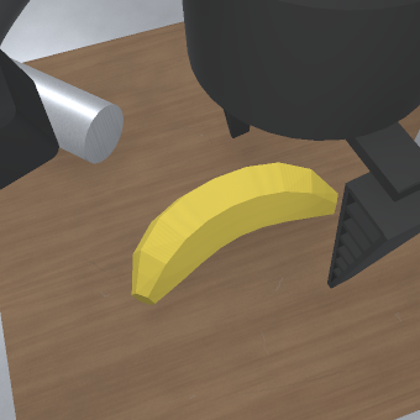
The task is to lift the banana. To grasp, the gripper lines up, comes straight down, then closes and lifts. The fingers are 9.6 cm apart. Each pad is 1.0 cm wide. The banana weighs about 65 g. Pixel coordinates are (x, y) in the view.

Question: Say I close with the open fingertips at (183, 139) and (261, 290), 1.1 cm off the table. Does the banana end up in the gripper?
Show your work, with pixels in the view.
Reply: Way in: clear.
The fingers overlap it by 1.9 cm from their tips.
Width at the pads: 3.5 cm
Once gripped, the pads press on it head-on.
Weight: about 65 g
Center of mass: (228, 216), 0.4 cm horizontally from the middle of where it's gripped
The pads can hold that.
Answer: Yes
